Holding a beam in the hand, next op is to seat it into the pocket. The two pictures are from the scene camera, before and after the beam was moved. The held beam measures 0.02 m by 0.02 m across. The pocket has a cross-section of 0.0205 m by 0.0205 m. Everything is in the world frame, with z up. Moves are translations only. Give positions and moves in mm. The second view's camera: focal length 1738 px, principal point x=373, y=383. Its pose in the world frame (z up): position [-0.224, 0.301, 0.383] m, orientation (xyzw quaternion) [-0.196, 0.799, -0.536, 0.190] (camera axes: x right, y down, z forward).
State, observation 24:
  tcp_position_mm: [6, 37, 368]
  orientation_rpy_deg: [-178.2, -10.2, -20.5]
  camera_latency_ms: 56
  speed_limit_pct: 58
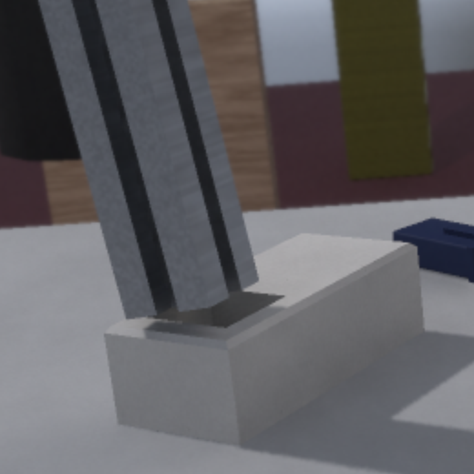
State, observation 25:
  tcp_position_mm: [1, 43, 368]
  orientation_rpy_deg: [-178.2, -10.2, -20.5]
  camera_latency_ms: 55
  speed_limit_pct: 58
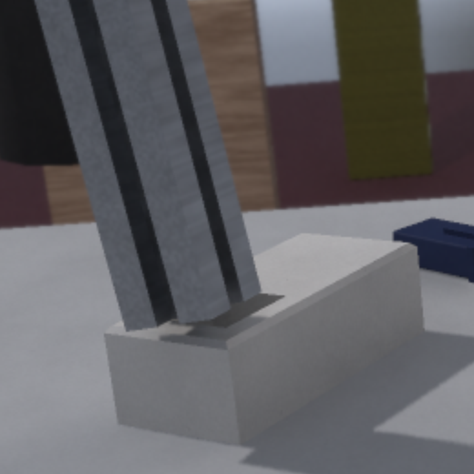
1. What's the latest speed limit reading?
58%
